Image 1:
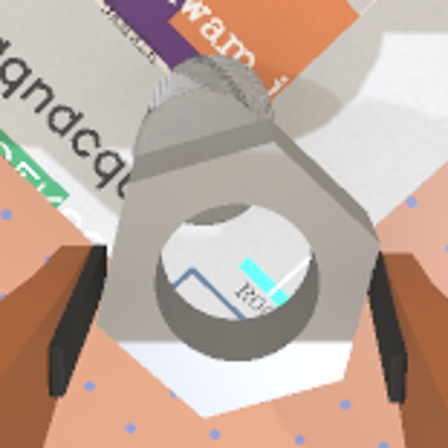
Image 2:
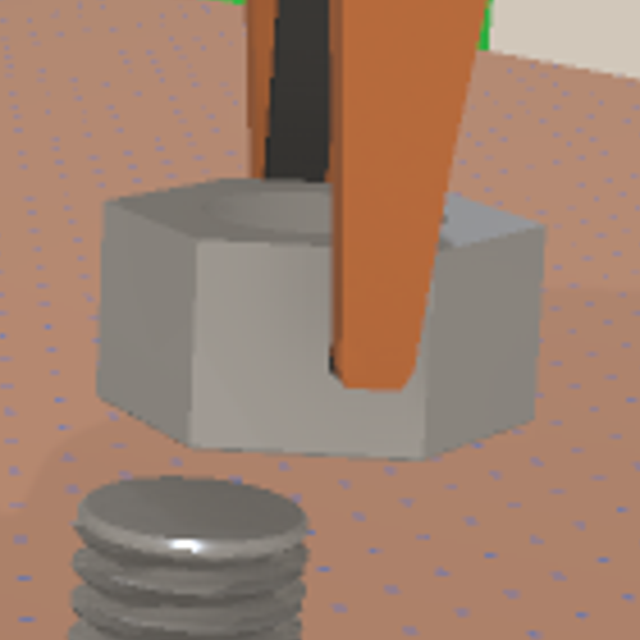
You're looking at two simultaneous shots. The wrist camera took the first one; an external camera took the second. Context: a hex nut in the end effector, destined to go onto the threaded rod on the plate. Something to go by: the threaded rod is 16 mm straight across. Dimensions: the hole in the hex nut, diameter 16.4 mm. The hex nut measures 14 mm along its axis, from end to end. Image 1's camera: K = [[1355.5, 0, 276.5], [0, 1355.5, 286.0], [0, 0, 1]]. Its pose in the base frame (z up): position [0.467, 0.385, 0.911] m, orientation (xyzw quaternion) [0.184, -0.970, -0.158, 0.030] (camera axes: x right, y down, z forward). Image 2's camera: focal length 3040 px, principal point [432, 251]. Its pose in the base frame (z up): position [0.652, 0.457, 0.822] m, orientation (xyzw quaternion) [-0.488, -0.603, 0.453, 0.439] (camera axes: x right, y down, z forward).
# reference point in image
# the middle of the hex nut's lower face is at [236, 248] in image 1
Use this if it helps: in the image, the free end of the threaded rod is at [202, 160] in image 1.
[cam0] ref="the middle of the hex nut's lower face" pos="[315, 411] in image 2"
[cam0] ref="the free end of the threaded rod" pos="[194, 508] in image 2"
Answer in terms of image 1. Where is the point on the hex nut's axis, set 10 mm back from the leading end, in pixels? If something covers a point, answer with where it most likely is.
[237, 274]

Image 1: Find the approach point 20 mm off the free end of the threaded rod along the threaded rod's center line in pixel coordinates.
[191, 207]

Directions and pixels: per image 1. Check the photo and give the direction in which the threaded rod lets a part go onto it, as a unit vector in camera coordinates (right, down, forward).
[0.00, -0.32, 0.95]

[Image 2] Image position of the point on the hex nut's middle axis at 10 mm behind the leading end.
[322, 265]

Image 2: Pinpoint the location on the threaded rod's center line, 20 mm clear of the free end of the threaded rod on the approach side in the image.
[216, 211]

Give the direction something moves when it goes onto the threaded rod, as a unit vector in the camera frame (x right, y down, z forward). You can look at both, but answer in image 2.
[-0.09, 0.98, 0.20]

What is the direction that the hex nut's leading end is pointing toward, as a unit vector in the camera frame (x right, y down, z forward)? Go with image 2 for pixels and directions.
[-0.05, 0.98, 0.18]

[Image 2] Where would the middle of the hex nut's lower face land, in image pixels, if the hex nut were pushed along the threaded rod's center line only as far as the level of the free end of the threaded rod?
[308, 492]

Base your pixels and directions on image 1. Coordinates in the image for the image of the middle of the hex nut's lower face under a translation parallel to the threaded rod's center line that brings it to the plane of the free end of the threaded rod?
[237, 233]

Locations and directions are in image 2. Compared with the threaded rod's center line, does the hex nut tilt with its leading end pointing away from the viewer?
No

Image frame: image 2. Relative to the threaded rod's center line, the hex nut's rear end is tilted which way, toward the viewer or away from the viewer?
Away

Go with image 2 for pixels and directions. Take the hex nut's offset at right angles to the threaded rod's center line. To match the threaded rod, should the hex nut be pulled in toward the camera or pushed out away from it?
Pulled in

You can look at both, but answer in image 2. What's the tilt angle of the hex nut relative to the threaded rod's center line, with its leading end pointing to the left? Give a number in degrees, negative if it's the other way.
-1.8
